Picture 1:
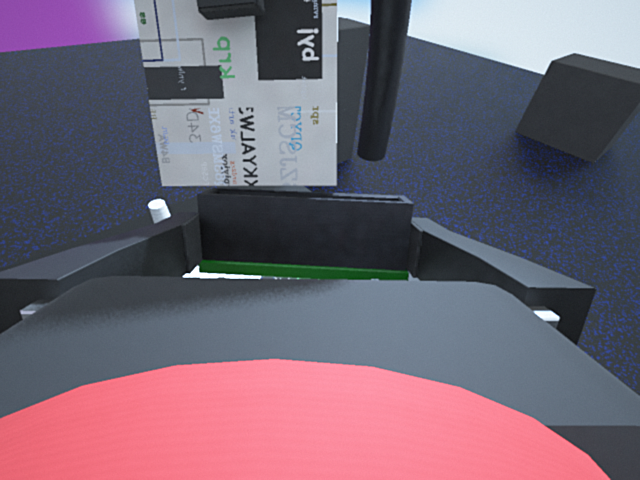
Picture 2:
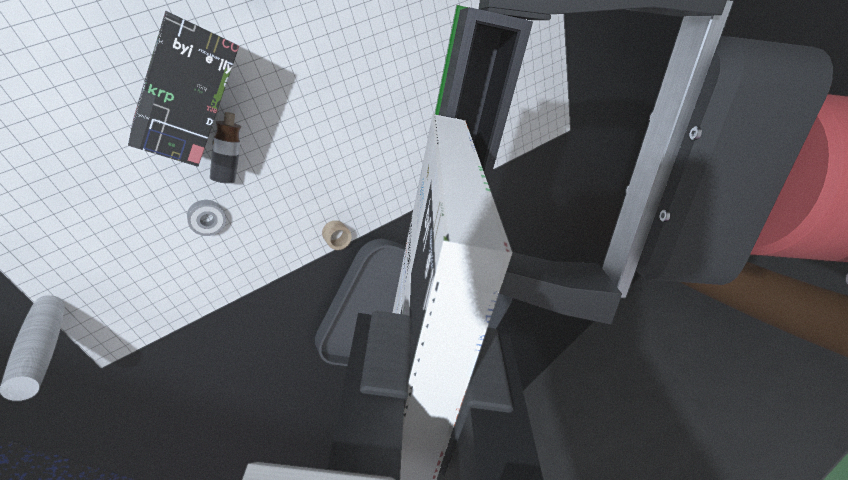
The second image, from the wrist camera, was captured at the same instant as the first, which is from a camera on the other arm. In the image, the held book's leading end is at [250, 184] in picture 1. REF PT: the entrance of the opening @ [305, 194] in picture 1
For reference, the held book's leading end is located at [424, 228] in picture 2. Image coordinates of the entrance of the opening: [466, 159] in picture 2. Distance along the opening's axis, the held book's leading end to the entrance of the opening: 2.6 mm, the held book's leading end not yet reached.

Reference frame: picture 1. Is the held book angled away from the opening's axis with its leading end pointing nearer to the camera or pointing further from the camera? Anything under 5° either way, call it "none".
none

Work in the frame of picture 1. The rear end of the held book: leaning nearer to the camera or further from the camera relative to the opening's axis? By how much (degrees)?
Further, 0.7°

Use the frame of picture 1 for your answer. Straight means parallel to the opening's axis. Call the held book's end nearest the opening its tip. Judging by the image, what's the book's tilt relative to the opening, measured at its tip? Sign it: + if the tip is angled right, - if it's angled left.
2.4°

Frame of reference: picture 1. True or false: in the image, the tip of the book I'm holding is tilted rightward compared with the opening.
True

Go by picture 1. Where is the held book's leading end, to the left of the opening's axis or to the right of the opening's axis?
Left

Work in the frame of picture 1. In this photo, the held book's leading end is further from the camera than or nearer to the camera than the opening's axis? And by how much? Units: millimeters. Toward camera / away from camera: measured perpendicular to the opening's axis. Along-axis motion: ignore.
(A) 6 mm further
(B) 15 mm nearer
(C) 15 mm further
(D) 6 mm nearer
C

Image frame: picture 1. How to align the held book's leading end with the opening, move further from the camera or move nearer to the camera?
Nearer
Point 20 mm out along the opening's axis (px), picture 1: [306, 151]
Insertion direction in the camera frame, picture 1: [-0.03, 0.96, 0.29]
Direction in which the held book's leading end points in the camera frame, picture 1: [0.01, 0.96, 0.29]
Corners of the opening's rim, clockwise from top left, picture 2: [477, 23], [518, 32], [457, 265], [425, 260]
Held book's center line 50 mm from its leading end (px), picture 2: [425, 306]
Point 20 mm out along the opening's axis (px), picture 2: [472, 175]
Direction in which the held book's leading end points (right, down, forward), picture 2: [0.00, -0.48, 0.88]
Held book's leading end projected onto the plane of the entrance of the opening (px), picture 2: [424, 225]
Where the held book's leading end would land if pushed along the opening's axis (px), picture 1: [251, 189]
